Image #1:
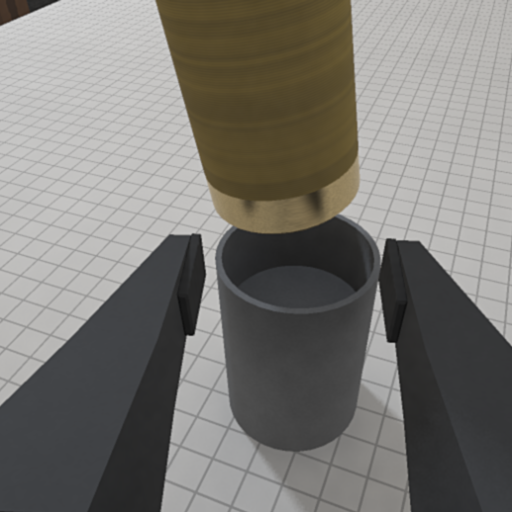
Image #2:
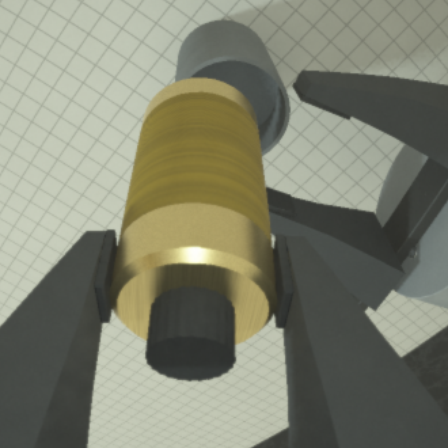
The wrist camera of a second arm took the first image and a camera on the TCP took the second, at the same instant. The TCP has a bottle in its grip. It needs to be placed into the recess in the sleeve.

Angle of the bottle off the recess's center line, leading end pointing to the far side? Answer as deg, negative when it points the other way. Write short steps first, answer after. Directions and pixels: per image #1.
If it were straight, the bottle would be seen about 56° from end-on
It's seen about 55° from end-on
Its back end leans 56 - 55 = 1° to the near side, so its leading end points to the far side
So: 1
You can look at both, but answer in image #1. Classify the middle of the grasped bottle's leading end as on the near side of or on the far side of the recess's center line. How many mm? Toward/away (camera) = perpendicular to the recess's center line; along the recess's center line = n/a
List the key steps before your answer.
Image #1: leading end at (286, 192), recess at (297, 253)
Image #2: leading end at (200, 125), recess at (231, 112)
Let g be the gap along the axis, d the offset away from image #1's camera, and s the offset to the right in image #1
s ≈ -3.2 mm
In image #1 it looks 15.5 mm out along the axis: 0.76 g + 0.64 d + 0.01 s = 15.5
In image #2 it looks -10.6 mm across the axis (right is positive): -0.87 d + 0.49 s = -10.6
Solving: g = 11.7 mm, d = 10.4 mm
So: far side, 10.4 mm
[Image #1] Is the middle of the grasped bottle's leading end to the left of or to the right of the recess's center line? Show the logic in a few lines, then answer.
Leading end at (286, 192), recess at (297, 253)
Gap along the axis ≈ 11.6 mm
Pushed straight in, it lands at (285, 228)
Its miss has a component of 12.5 px left
Scale that way ≈ 3.85 px/mm
Offset = 12.5 / 3.85 = 3.2 mm
So: left
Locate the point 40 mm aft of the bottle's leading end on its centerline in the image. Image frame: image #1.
(259, 31)
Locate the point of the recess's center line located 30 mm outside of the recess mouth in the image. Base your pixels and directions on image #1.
(301, 147)
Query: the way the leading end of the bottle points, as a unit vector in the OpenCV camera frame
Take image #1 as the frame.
[0.16, 0.73, 0.67]
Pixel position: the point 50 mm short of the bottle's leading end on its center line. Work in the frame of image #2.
(196, 233)
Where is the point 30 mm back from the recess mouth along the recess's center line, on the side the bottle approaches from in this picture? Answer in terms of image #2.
(237, 152)
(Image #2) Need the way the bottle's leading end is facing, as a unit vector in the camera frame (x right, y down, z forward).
[0.07, -0.74, 0.67]
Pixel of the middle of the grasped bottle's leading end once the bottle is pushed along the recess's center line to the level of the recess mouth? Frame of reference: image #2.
(200, 111)
